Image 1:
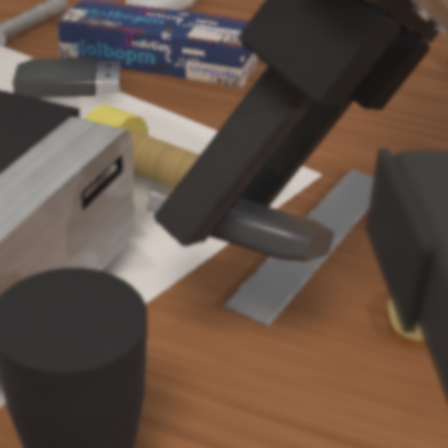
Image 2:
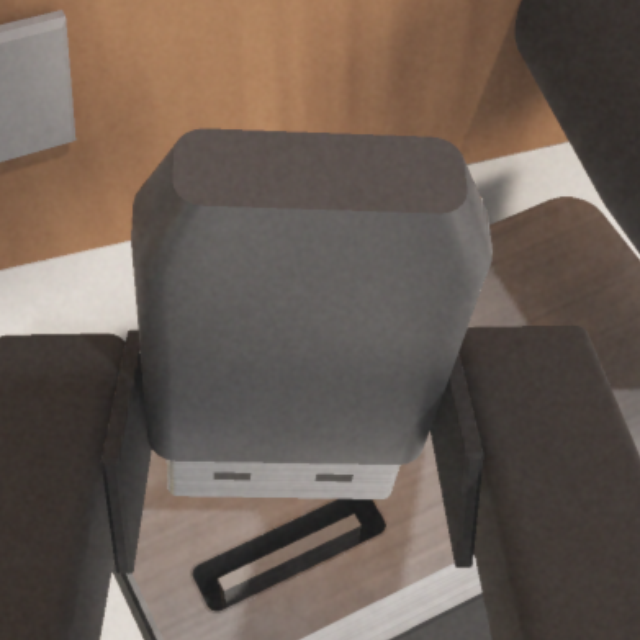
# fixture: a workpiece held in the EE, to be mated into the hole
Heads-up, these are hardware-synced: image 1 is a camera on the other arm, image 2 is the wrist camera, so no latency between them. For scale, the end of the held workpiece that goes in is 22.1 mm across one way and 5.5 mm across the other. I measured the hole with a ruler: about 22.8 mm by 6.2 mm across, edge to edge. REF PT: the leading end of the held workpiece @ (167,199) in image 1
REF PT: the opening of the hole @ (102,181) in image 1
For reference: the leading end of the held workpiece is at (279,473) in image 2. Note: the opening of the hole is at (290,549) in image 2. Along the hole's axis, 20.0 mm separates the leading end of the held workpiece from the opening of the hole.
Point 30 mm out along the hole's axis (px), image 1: (199,208)
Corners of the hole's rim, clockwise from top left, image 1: (80,192), (122,153), (123,172), (82,211)
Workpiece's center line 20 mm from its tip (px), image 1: (232,218)
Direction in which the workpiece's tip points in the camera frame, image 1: [-0.84, -0.27, 0.47]
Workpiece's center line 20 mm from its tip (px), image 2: (293,369)
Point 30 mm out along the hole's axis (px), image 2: (289,426)
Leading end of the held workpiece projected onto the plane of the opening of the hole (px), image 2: (281,549)
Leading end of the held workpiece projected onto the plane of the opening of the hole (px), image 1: (104,181)
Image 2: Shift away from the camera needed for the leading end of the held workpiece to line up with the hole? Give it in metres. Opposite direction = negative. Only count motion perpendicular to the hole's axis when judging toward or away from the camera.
0.000
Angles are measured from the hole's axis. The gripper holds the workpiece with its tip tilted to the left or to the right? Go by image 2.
The tip is tilted to the left.
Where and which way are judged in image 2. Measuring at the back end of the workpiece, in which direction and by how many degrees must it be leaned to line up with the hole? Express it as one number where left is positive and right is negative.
+4°
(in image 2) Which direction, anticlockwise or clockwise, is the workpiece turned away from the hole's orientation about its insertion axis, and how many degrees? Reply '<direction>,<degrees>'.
clockwise,26
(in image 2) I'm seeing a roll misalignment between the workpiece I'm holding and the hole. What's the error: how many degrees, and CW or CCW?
26° CW
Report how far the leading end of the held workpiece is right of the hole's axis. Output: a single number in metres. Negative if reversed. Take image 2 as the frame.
-0.001
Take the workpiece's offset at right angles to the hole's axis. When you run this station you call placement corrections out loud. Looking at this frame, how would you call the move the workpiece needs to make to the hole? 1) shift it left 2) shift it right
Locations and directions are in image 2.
2
